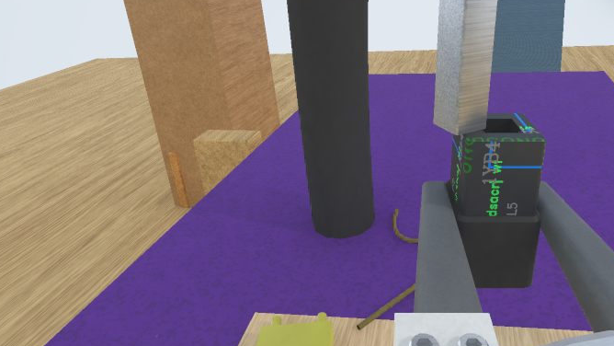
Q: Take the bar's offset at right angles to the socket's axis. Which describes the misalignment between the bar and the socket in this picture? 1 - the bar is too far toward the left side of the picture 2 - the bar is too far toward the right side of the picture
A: 1
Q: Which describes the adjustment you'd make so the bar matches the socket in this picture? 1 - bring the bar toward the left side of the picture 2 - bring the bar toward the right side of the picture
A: 2
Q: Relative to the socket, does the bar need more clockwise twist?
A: Yes.
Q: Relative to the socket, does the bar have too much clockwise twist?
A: No.
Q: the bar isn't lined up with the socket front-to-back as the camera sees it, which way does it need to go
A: back, away from the camera
